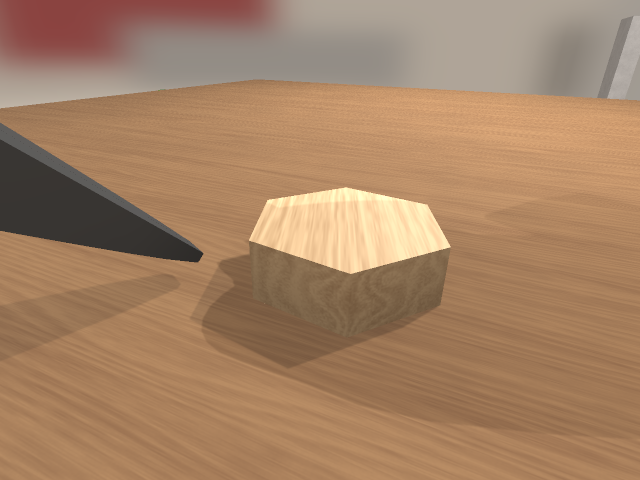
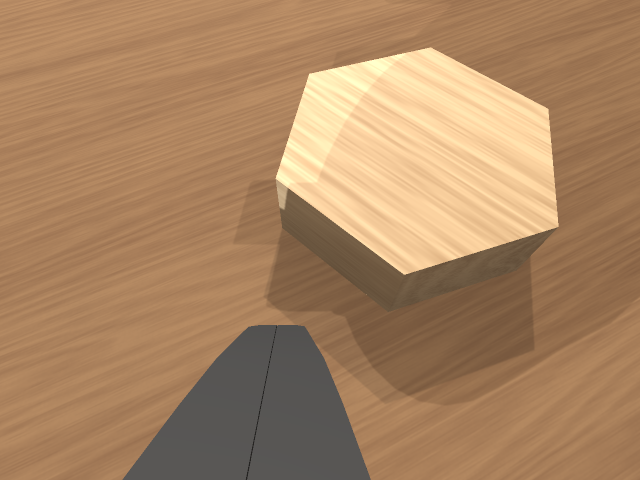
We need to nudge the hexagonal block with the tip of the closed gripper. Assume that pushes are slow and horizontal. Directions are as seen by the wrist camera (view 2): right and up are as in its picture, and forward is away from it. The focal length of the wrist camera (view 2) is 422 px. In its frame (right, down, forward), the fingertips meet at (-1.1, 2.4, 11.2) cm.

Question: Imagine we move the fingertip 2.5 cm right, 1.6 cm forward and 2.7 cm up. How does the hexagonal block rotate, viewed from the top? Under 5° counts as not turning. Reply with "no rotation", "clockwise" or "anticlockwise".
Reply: no rotation

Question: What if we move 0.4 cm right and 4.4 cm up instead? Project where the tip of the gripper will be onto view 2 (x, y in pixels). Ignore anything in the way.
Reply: (292, 163)
